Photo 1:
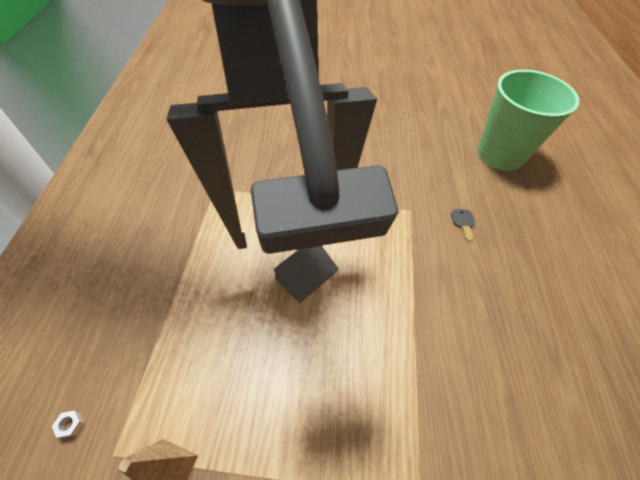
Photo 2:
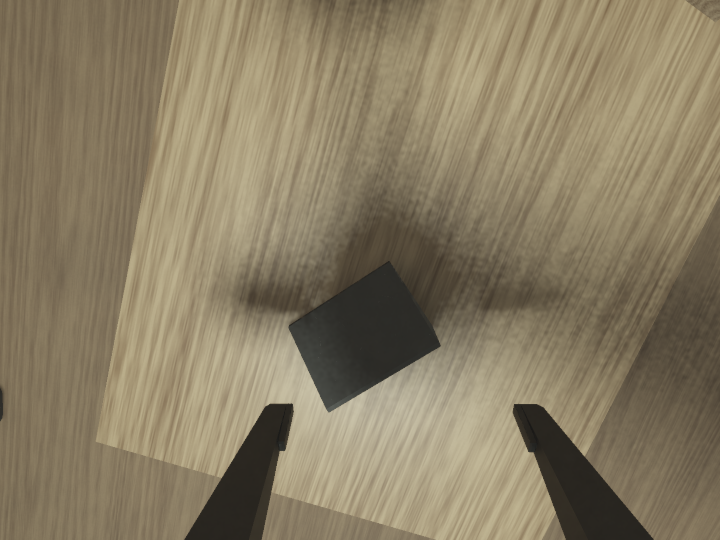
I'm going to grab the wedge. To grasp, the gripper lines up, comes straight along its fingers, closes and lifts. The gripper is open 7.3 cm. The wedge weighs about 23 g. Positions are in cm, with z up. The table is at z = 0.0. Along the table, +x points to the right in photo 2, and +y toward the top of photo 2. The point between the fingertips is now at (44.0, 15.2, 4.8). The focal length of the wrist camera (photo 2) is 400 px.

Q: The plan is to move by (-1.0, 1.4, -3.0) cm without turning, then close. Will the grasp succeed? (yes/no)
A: no

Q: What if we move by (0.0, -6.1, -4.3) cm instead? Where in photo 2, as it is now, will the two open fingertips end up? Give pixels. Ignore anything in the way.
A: (315, 472) and (470, 473)

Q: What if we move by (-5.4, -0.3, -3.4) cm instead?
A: (182, 367) and (354, 366)

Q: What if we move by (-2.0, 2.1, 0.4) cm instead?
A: (225, 354) and (456, 353)

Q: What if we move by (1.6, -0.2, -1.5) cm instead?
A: (343, 390) and (541, 390)

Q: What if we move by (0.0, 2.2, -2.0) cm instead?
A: (301, 323) and (499, 323)

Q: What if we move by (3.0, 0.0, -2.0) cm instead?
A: (381, 379) and (574, 379)
